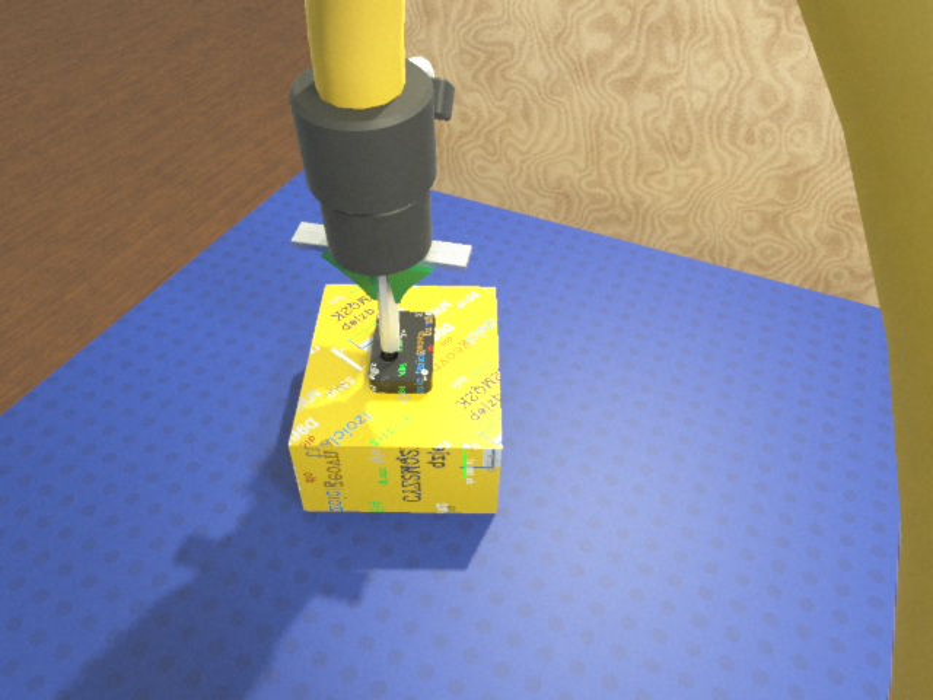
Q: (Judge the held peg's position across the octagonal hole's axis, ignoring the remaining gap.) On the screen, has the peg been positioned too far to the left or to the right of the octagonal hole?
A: It has been positioned too far to the right.

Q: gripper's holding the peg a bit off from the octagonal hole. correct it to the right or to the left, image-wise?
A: to the left

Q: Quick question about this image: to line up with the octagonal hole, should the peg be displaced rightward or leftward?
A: It should be displaced leftward.
